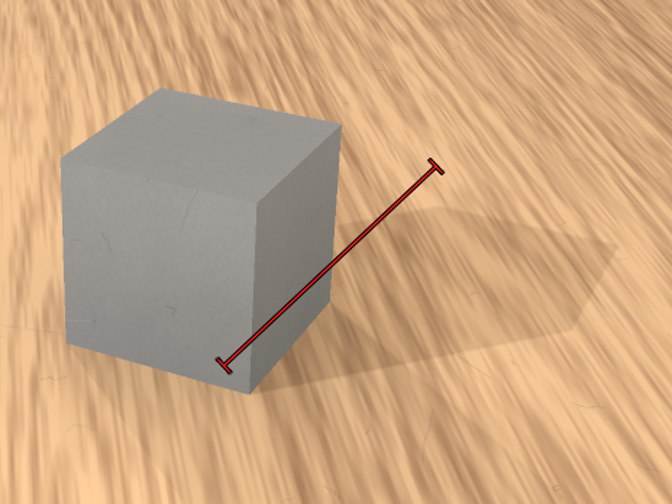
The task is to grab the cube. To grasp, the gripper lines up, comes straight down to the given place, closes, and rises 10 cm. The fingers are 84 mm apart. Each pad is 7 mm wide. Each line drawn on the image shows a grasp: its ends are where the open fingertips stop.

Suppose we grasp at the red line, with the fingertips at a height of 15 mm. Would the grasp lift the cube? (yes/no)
no
